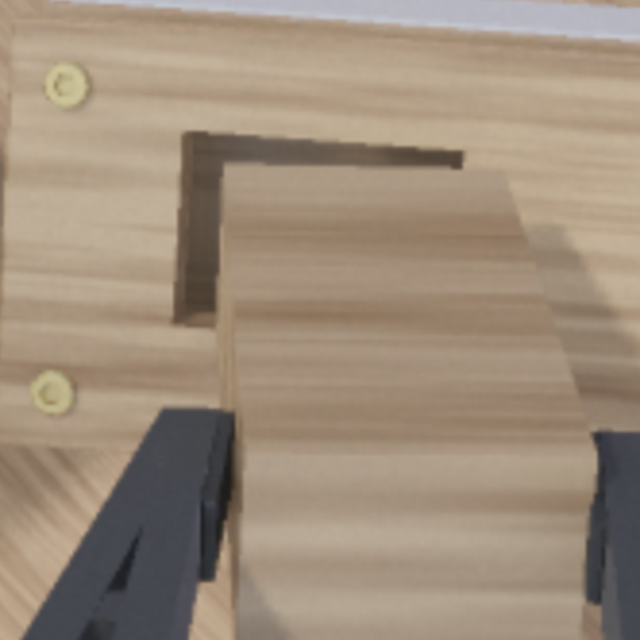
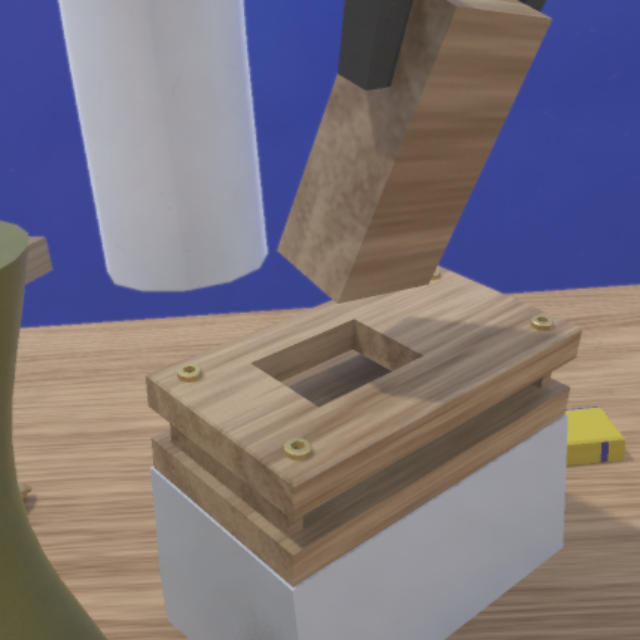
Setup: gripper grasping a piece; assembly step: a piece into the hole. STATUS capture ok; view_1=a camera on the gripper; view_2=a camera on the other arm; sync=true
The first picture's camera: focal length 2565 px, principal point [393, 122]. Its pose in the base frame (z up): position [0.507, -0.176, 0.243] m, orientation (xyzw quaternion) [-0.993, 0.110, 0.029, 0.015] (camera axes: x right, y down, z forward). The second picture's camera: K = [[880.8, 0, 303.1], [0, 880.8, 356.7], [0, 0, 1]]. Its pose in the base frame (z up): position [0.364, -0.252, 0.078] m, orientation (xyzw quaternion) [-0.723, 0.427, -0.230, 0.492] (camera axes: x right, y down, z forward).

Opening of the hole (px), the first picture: [316, 239]
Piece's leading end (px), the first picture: [359, 254]
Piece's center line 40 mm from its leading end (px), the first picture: [404, 499]
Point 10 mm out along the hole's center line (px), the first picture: [305, 259]
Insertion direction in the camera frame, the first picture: [0.07, -0.13, 0.99]
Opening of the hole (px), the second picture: [338, 359]
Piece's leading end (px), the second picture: [354, 267]
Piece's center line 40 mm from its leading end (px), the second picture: [445, 43]
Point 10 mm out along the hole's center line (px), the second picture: [339, 309]
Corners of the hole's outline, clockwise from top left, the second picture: [250, 363], [354, 318], [423, 355], [318, 407]
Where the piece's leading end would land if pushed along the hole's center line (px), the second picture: [350, 346]
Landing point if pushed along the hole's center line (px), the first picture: [374, 222]
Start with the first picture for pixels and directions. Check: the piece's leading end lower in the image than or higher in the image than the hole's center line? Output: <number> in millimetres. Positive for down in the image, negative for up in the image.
-1.6
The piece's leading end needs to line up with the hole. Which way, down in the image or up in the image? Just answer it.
Down
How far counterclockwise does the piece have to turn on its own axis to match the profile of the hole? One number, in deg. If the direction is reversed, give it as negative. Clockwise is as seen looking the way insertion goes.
-0.3
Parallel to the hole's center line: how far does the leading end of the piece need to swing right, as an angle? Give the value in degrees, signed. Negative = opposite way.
9.2
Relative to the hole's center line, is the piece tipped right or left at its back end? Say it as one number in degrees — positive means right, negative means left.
9.2
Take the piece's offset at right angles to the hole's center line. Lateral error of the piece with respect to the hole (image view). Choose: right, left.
Right
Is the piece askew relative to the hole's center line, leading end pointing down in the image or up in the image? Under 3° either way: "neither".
Up
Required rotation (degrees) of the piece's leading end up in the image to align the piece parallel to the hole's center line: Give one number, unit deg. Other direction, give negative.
-14.8
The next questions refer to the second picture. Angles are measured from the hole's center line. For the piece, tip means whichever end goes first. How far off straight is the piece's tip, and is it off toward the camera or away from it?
3.0°, away from the camera
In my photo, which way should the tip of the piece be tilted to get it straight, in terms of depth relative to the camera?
Toward the camera
